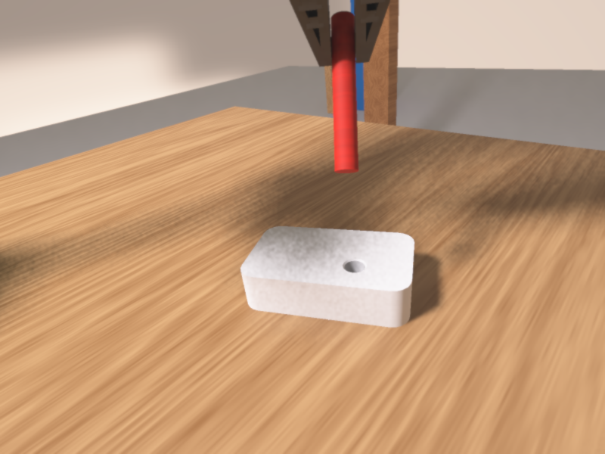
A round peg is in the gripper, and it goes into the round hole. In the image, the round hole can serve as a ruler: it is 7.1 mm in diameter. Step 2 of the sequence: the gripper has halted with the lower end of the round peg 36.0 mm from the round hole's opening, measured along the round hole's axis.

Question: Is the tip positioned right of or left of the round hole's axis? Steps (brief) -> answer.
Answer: Tip at (346, 171), round hole at (354, 265)
Gap along the axis ≈ 36.0 mm
Pushed straight in, it lands at (351, 271)
Its miss has a component of 3.7 px left
Scale that way ≈ 2.98 px/mm
Offset = 3.7 / 2.98 = 1.2 mm
So: left

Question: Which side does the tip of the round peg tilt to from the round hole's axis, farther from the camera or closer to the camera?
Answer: closer

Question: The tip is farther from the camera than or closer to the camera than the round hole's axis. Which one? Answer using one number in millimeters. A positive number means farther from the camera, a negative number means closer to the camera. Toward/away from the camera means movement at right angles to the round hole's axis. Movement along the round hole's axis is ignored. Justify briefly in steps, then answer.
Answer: Tip at (346, 171), round hole at (354, 265)
Gap along the axis ≈ 36.0 mm
Pushed straight in, it lands at (351, 271)
Its miss has a component of 6.2 px closer to the camera
Scale that way ≈ 1.77 px/mm
Offset = 6.2 / 1.77 = 3.5 mm
So: -3.5
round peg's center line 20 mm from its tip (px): (344, 102)
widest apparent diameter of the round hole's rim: 21 px
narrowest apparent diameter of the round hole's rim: 12 px
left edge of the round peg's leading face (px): (334, 171)
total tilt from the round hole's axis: 32°
